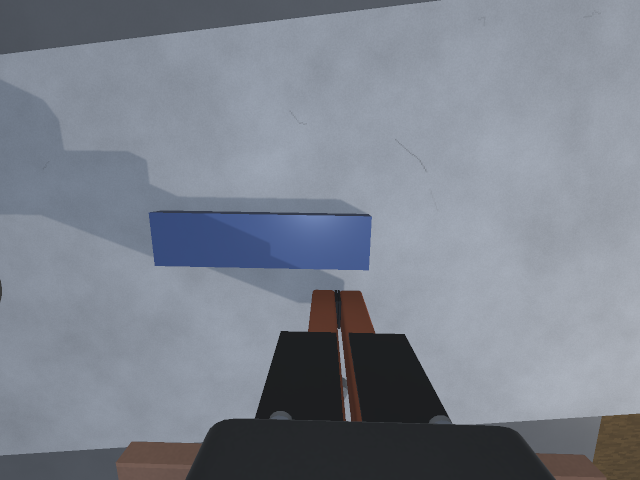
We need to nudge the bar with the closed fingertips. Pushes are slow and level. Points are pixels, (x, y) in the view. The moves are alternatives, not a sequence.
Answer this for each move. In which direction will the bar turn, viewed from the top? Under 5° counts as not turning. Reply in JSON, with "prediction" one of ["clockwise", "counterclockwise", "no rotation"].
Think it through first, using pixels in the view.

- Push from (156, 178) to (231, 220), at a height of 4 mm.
Center of mass: (262, 239)
The line of the push goes through the center of mass.
The fingertip meets that side 61° from head-on, so it slides along it, and the force ends up right of the center of mass.
That turns it counterclockwise.
Answer: {"prediction": "counterclockwise"}

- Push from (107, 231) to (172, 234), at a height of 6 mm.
Center of mass: (262, 239)
The line of the push goes through the center of mass.
That leaves almost no lever to turn it.
Answer: {"prediction": "no rotation"}

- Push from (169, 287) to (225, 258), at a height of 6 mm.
Center of mass: (262, 239)
Looking along the push, its line passes 1 mm left of the center of mass.
The fingertip meets that side 61° from head-on, so it slides along it, and the force ends up left of the center of mass.
That turns it clockwise.
Answer: {"prediction": "clockwise"}

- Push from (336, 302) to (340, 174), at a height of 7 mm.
Center of mass: (262, 239)
Looking along the push, its line passes 43 mm right of the center of mass.
Pushing on the right turns it counterclockwise.
Answer: {"prediction": "counterclockwise"}

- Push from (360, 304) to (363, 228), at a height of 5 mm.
Center of mass: (262, 239)
Looking along the push, its line passes 58 mm right of the center of mass.
Pushing on the right turns it counterclockwise.
Answer: {"prediction": "counterclockwise"}
